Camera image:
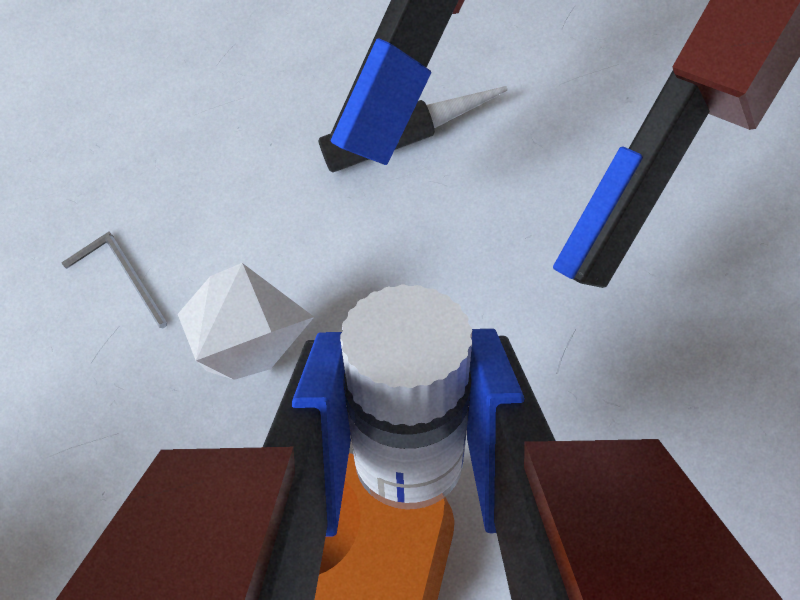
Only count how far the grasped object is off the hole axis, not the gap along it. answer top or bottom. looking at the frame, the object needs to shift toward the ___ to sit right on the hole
bottom
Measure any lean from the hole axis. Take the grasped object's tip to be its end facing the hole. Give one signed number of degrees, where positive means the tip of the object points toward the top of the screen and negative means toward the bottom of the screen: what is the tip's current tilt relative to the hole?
-8
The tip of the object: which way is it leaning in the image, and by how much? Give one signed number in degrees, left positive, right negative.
11°
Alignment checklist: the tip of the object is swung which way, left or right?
left
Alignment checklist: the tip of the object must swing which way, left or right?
right
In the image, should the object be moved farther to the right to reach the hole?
No
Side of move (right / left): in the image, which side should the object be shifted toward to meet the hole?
Left
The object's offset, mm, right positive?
33 mm
